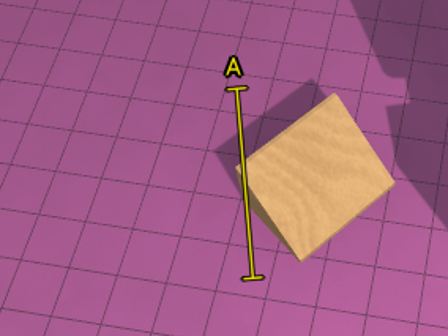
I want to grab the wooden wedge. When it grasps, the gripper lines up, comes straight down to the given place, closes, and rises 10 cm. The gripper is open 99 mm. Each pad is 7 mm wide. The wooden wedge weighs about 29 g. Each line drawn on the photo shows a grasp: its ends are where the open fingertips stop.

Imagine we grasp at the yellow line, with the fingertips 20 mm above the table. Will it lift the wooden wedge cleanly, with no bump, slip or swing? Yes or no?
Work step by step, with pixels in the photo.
Open fingertips: (236, 88) and (252, 278)
Way in: clear.
The fingers overlap it by 14 mm from their tips.
They meet a corner or a slope.
That's too steep for friction to hold.
Answer: No
